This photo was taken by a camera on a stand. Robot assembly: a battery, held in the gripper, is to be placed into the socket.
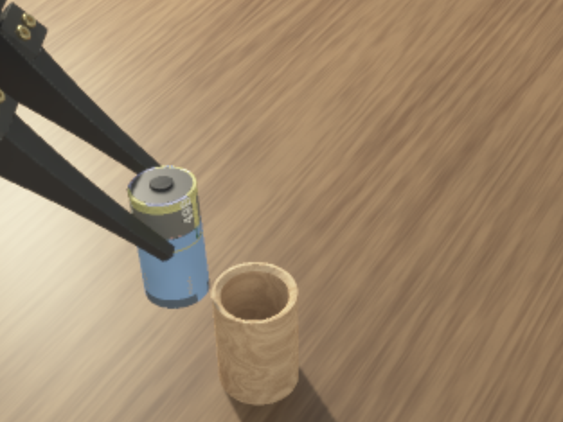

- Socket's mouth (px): (254, 291)
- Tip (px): (177, 287)
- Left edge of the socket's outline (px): (219, 294)
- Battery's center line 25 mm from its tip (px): (169, 238)
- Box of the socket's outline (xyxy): [219, 267, 289, 317]
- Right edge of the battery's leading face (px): (209, 284)
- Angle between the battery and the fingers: 42°
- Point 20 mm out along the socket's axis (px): (252, 255)
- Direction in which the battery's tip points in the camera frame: [0.12, 0.81, 0.57]
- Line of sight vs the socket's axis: 44°
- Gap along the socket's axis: 6.4 mm
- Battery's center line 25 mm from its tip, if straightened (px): (171, 241)
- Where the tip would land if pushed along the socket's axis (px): (178, 298)
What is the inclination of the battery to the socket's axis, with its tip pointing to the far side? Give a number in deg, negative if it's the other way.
-5
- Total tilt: 5°
